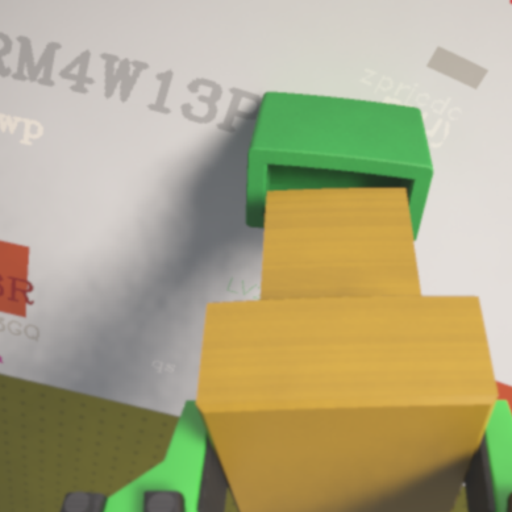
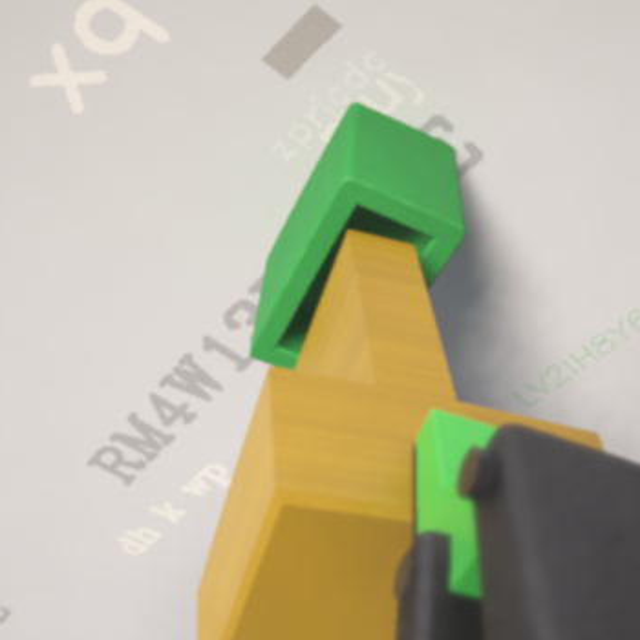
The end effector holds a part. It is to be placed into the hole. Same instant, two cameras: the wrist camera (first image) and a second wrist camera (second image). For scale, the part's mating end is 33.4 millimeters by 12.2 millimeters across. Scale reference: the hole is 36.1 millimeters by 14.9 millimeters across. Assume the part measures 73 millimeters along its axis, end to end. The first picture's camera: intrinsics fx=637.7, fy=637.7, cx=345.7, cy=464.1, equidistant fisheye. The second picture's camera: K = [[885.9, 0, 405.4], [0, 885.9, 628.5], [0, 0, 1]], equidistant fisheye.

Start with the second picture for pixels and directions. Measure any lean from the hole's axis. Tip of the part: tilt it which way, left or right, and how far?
7.1° to the right

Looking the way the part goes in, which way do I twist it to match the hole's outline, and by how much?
Clockwise, 7.2°

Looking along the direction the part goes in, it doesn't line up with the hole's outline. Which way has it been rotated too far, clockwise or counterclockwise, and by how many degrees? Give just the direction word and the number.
counterclockwise 7.2
